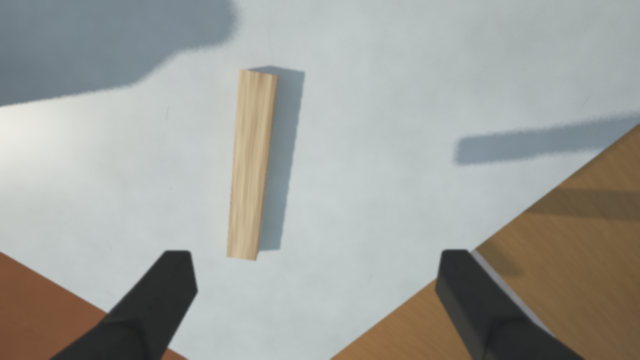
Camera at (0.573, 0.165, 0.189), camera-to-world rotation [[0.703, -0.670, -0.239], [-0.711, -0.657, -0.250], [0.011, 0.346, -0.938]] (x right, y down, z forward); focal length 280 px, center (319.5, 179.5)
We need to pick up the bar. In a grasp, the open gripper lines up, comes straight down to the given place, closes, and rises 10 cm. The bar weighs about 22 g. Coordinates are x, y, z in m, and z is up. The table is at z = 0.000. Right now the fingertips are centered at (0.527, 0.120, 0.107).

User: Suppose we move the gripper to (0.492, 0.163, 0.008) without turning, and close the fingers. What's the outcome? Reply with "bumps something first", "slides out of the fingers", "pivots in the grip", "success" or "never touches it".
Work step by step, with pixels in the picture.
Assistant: Open fingertips: (171, 169) and (298, 169)
Their height above the table: 0.008 m
Way in: clear.
The fingers overlap it by 0.005 m from their tips.
Width at the pads: 0.022 m
Once gripped, the pads press on it head-on.
Weight: about 22 g
Center of mass: (250, 173), 0.004 m horizontally from the middle of where it's gripped
The pads can hold that.
Answer: success

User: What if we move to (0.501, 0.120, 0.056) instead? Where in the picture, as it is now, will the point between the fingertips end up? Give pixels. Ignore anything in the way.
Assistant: (284, 238)
